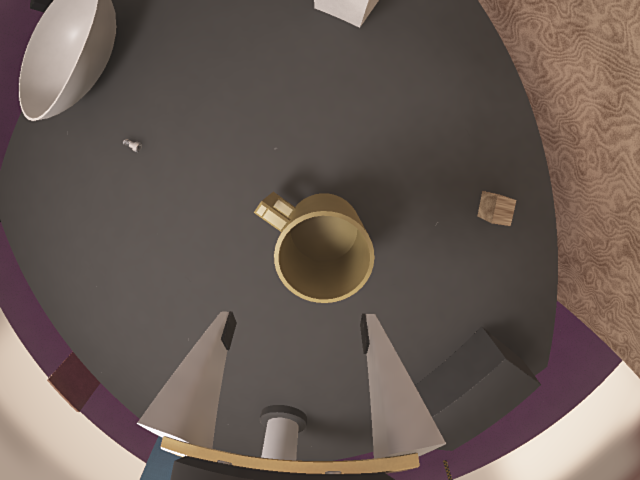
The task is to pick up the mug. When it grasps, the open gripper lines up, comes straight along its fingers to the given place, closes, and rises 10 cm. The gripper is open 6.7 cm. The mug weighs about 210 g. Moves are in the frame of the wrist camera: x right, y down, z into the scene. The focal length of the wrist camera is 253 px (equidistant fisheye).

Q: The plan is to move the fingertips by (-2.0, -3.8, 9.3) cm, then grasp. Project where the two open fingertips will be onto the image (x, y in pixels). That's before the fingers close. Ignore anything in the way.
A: (246, 243) and (321, 243)

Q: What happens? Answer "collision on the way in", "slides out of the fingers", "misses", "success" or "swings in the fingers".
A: success

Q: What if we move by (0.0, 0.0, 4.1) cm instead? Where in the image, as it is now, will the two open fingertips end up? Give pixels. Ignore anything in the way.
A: (253, 299) and (351, 300)

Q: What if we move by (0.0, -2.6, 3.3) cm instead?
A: (249, 263) and (353, 263)
